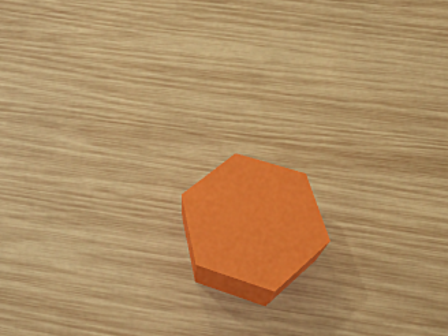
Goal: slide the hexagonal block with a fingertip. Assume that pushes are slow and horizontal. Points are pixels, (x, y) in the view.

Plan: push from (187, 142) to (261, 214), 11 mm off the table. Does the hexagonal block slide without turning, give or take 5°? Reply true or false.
false
